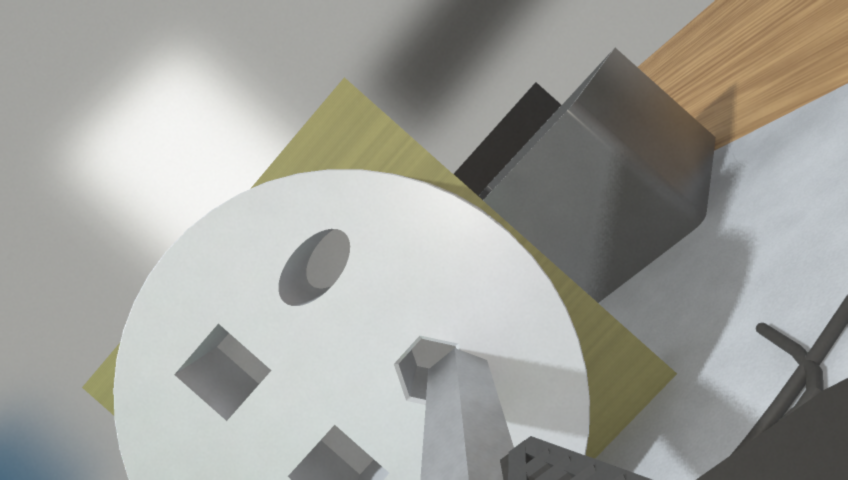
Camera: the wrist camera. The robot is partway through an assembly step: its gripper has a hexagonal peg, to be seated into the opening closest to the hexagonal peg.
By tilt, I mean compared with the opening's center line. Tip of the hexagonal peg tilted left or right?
Left
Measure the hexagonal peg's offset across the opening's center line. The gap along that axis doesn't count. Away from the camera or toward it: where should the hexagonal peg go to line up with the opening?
Toward it
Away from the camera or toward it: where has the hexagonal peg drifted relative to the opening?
Away from it
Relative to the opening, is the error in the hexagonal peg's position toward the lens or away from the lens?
Away from the lens
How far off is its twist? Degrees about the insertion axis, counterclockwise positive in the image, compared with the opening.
-9
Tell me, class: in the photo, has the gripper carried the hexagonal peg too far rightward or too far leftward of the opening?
It has carried it too far rightward.
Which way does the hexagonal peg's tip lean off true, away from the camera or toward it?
Away
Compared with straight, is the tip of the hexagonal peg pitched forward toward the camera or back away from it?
The tip is pitched back away from the camera.
